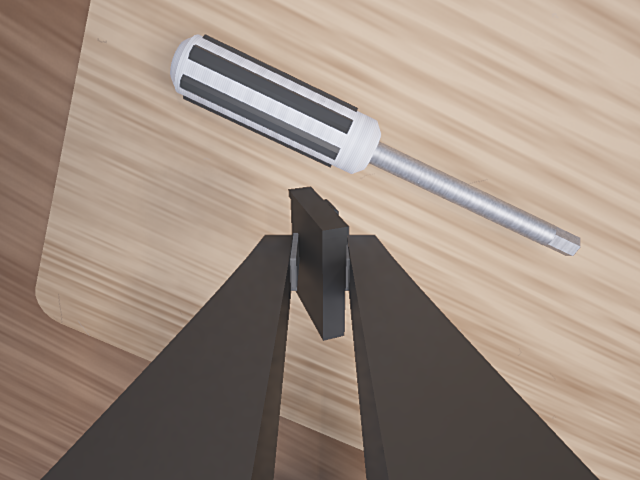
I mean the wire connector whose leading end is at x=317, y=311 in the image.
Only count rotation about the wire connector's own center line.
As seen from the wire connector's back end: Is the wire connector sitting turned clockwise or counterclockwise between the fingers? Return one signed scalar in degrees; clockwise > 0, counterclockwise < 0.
-20
